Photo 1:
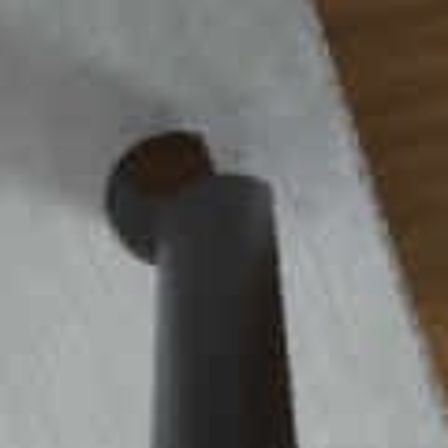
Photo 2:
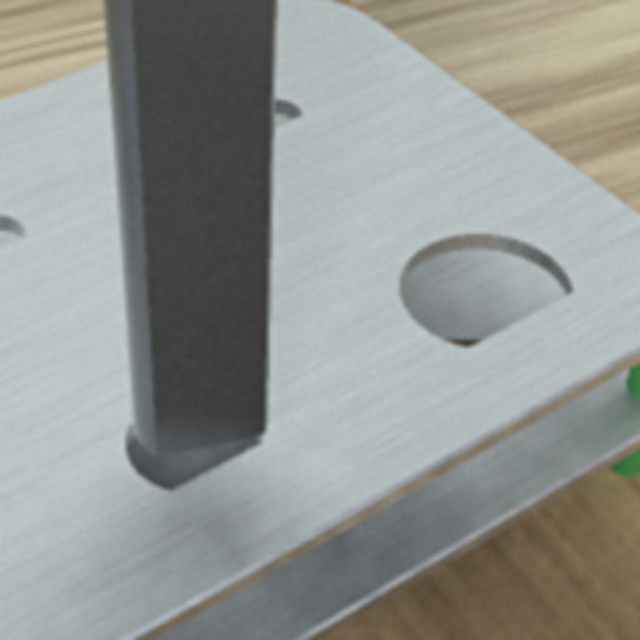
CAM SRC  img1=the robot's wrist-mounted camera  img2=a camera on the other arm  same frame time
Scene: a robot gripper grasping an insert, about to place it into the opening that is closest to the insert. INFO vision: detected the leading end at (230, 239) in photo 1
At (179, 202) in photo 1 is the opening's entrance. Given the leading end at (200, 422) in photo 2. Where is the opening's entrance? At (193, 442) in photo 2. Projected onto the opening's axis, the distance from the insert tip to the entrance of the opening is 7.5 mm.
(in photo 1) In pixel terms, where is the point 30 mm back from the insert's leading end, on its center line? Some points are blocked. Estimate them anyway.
(237, 399)
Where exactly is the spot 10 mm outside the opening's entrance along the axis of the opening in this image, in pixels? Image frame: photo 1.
(178, 246)
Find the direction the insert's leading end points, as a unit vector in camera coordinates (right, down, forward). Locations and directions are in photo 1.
[-0.02, -0.51, 0.86]
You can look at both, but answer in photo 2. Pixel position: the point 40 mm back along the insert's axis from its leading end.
(192, 58)
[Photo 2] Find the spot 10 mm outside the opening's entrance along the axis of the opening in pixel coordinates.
(191, 370)
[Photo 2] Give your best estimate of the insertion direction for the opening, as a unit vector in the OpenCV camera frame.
[-0.02, 0.65, 0.76]
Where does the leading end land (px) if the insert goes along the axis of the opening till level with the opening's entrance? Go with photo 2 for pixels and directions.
(201, 475)
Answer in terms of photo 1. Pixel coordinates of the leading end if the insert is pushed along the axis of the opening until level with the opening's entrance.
(228, 206)
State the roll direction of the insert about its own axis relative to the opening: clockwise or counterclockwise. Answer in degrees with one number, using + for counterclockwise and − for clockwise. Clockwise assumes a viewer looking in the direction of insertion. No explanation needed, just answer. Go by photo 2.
-19
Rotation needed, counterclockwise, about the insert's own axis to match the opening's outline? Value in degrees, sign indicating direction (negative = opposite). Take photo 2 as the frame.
19
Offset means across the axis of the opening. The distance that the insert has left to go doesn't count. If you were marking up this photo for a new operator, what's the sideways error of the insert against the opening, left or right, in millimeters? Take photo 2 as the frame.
Right, 0.7 mm
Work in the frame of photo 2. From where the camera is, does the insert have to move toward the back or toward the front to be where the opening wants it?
back
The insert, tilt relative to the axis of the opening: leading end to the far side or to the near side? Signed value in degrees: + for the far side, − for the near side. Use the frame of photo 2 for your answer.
0
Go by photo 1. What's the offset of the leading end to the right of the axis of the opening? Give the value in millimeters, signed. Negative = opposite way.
4.5
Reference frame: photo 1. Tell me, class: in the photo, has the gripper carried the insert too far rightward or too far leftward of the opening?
It has carried it too far rightward.
